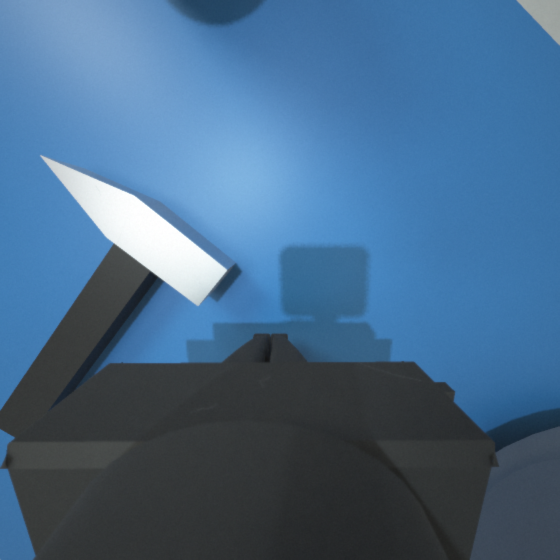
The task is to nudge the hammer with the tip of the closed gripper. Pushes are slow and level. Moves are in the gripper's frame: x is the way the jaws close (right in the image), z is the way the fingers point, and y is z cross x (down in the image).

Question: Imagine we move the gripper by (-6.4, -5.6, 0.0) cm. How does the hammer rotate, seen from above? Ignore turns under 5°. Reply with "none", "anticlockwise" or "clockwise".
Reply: none
